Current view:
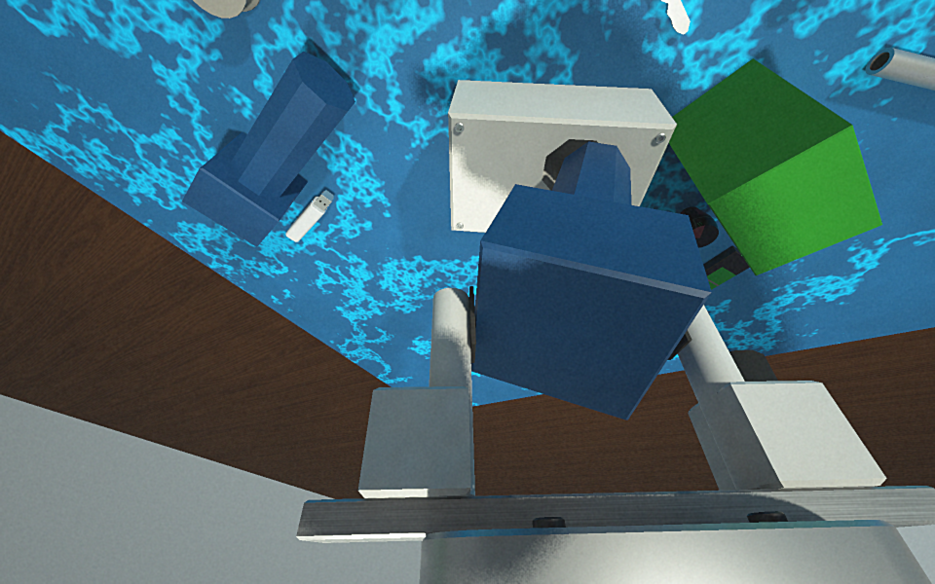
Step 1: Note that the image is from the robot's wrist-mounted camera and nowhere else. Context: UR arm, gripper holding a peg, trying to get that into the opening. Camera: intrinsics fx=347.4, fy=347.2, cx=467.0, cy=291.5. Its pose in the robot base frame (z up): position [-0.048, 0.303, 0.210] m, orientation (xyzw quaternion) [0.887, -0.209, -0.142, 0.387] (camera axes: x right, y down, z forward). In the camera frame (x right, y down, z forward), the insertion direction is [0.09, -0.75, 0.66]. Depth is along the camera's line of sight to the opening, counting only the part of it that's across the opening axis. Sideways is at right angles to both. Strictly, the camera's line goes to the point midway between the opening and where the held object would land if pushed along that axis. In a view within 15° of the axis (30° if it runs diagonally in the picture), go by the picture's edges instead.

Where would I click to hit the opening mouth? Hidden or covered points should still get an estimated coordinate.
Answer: (574, 170)
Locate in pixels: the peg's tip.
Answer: (593, 175)
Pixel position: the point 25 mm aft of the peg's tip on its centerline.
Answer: (589, 196)
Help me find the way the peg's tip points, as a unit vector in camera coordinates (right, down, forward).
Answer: [0.33, -0.60, 0.73]
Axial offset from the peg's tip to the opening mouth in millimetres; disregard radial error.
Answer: 5 mm
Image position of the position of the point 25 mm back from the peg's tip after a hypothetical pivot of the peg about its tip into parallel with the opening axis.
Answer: (601, 205)
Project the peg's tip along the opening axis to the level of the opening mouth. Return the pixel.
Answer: (591, 170)
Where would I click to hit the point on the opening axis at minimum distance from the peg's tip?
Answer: (575, 175)
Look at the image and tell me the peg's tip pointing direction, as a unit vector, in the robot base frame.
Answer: [0.14, -0.25, -0.96]
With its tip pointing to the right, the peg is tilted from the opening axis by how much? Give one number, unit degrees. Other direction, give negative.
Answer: 9
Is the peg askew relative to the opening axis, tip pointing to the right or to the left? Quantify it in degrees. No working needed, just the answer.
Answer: right, 9 degrees
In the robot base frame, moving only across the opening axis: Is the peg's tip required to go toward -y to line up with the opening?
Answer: no
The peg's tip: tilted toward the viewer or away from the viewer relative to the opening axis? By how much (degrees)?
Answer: away, 14 degrees
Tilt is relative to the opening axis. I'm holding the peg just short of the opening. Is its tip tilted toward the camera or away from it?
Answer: Away from the camera.
